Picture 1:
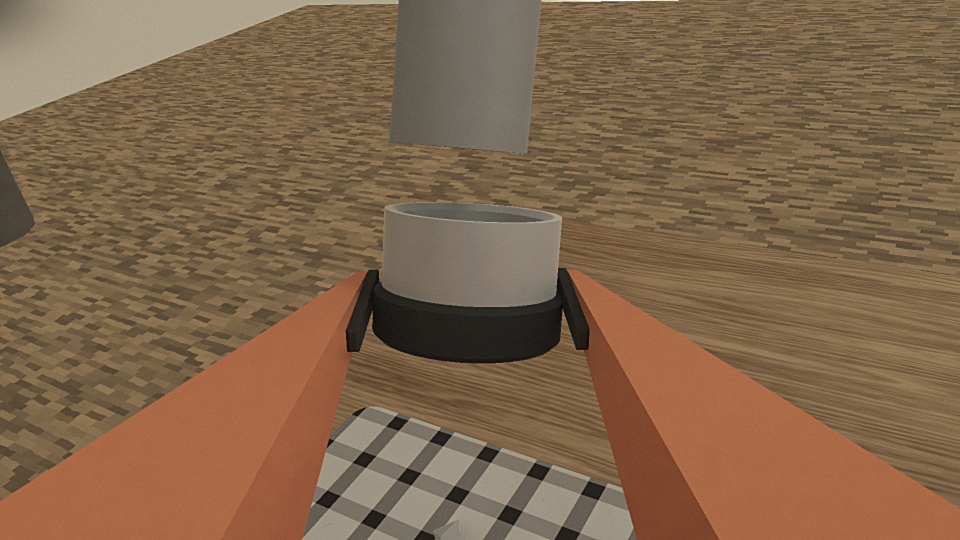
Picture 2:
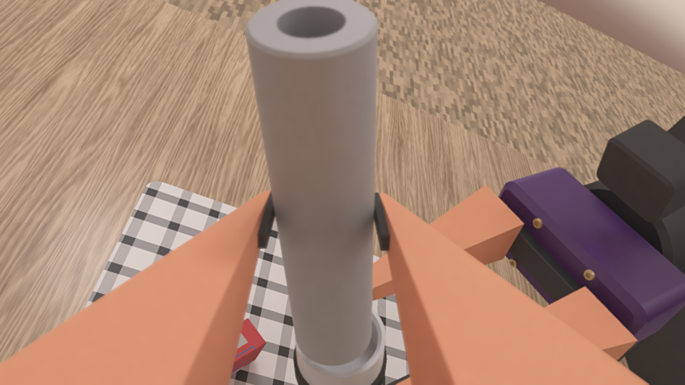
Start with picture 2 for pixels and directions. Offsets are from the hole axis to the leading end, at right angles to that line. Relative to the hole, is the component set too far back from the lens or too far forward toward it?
Too far forward toward the lens, 5.4 mm.
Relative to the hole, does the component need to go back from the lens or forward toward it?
Back from the lens, 5.4 mm.
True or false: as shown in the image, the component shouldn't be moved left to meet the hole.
True
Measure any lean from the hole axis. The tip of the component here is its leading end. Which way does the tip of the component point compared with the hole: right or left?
Right
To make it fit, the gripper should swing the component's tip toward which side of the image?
Left
